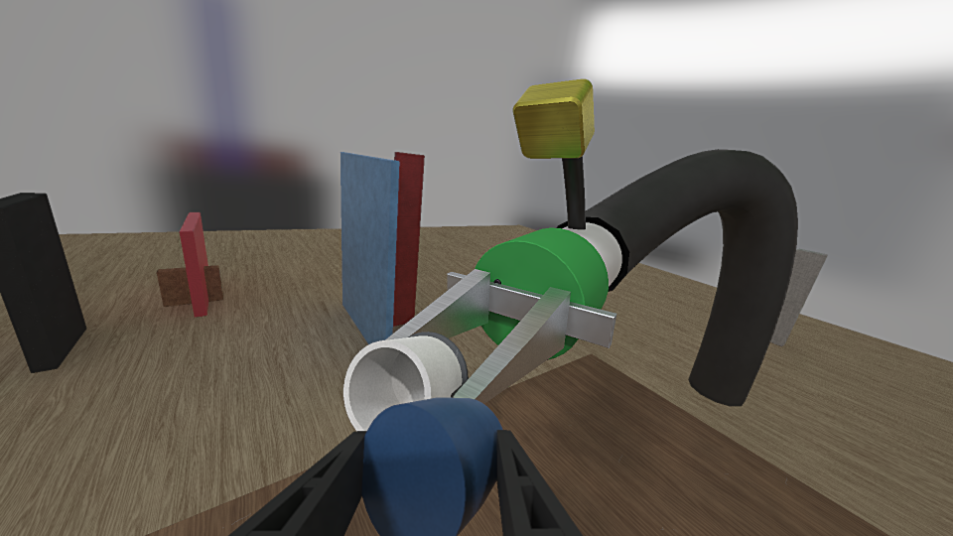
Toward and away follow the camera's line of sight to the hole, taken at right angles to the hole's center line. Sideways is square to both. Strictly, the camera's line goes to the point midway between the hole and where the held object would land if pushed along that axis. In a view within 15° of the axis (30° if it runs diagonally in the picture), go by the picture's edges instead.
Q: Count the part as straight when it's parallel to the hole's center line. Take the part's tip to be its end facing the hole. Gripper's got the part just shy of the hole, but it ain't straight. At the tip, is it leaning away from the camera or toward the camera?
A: Toward
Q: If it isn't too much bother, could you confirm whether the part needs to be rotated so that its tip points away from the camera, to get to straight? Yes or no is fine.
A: Yes
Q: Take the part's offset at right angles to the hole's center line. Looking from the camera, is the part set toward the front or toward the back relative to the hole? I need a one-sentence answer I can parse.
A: It is set toward the front.
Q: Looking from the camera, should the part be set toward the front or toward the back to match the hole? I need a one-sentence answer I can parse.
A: It should be set toward the back.
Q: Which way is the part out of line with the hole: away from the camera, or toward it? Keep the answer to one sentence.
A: It is out of line toward the camera.
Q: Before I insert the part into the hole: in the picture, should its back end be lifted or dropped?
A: Dropped
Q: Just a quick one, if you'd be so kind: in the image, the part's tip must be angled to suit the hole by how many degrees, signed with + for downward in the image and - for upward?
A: -8°
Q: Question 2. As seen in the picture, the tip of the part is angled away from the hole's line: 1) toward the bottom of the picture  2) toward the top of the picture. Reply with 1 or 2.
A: 1
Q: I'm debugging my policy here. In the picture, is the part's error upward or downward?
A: Downward
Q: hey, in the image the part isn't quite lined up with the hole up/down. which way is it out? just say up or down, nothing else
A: down
